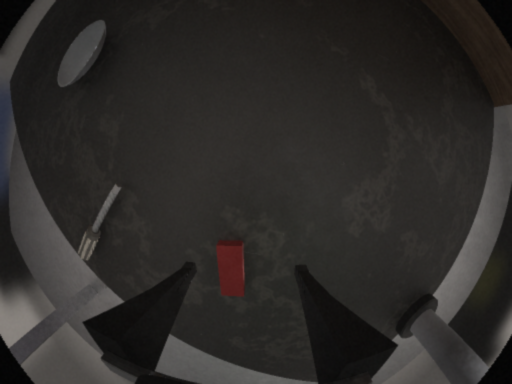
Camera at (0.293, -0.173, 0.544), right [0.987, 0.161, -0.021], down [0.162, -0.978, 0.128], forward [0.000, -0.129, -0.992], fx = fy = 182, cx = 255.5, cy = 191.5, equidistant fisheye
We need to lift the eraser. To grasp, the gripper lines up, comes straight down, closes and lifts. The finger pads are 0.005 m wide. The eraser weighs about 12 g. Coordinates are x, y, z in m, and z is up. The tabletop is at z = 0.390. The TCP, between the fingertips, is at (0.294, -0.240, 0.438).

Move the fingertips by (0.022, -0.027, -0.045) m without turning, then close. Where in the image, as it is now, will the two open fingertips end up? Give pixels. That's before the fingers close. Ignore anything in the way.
(232, 271) and (301, 270)

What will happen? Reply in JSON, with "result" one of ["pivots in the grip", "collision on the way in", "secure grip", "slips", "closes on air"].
{"result": "collision on the way in"}
